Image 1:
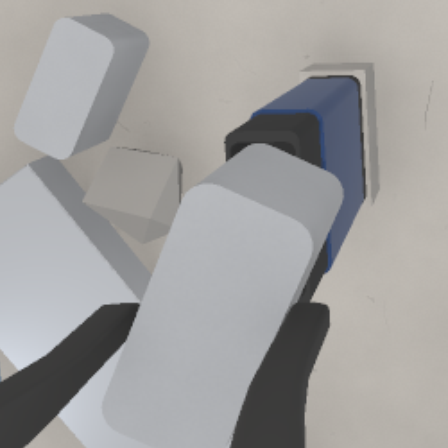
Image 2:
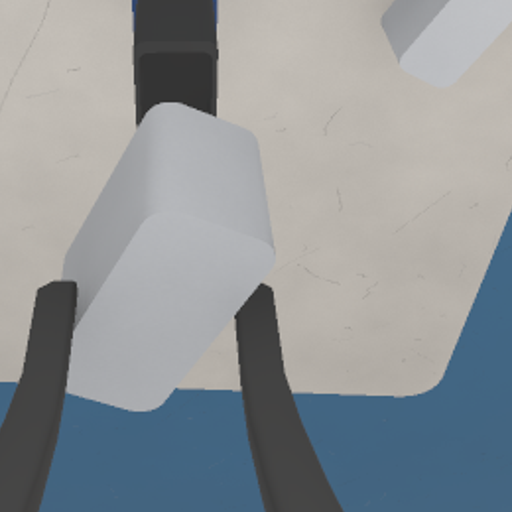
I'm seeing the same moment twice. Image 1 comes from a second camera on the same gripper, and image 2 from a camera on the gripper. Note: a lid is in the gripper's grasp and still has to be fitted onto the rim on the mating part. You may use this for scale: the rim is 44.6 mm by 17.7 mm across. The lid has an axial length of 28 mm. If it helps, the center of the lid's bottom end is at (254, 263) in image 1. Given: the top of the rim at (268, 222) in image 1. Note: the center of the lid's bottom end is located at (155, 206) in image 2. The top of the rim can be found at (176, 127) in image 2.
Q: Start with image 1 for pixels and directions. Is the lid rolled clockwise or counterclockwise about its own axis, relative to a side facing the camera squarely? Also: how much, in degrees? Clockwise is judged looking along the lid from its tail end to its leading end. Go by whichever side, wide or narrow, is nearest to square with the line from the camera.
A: 13° counterclockwise
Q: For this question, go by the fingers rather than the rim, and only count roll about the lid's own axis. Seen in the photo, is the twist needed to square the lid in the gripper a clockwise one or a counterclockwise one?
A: It's a counterclockwise twist.
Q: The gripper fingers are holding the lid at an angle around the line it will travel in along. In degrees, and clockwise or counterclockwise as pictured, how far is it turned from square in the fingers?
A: 26 degrees, clockwise
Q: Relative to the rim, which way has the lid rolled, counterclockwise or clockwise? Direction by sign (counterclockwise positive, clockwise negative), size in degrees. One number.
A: -26
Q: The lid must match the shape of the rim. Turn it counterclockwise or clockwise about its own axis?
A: Counterclockwise
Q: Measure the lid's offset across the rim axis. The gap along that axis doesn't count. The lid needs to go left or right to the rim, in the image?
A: Left
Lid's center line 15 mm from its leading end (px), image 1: (229, 296)
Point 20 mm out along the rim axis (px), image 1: (241, 254)
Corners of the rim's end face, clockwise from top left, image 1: (223, 131), (298, 130), (311, 308), (240, 308)
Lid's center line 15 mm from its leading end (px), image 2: (154, 264)
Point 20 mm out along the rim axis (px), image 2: (177, 188)
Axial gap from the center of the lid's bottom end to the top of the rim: 25.0 mm
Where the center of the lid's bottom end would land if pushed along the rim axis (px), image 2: (157, 127)
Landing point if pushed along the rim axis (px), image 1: (286, 221)
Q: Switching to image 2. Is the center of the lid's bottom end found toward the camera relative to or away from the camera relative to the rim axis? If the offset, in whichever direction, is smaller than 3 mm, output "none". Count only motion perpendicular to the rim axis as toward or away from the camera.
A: none
